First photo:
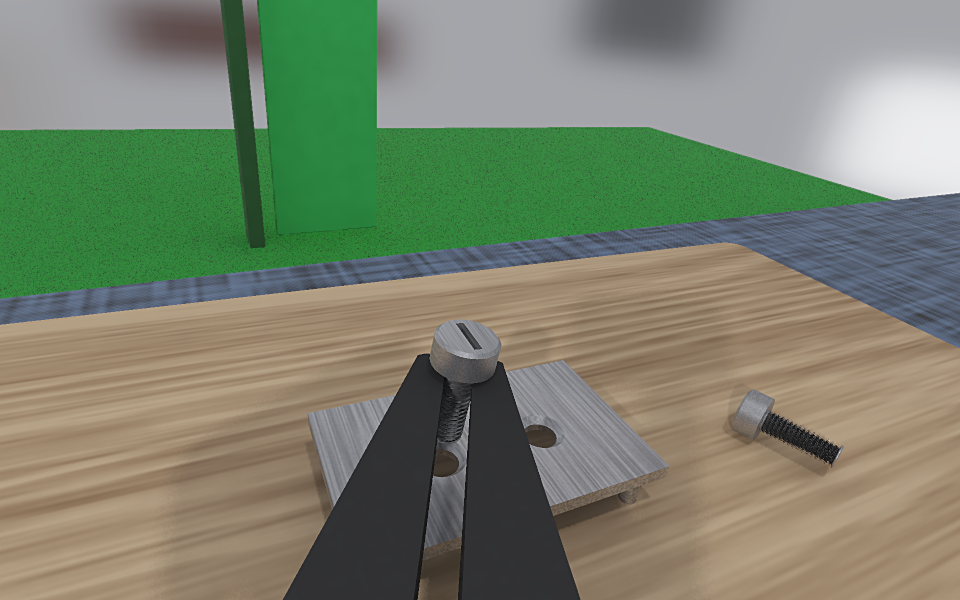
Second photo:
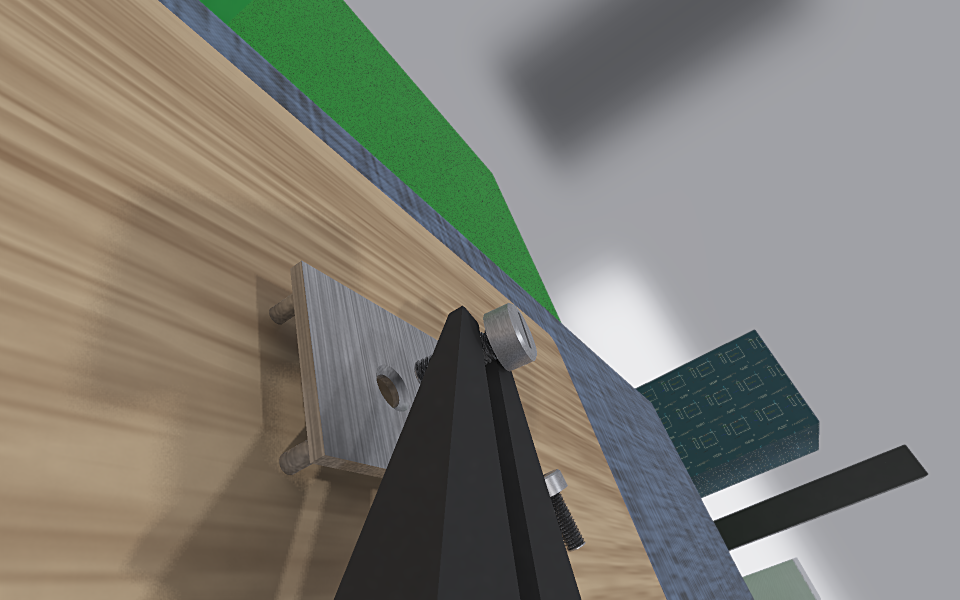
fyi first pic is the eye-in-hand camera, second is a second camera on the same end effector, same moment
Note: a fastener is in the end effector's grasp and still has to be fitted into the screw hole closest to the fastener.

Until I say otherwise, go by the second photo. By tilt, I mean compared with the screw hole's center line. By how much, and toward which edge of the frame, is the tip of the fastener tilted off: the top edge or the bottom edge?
5° toward the top edge
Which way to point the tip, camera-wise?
Away from the camera.
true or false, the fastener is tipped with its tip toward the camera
true
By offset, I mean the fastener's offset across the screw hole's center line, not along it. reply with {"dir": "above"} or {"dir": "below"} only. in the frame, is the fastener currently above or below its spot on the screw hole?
{"dir": "below"}
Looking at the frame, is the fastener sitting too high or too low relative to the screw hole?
Too low
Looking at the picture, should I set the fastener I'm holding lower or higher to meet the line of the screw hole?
higher
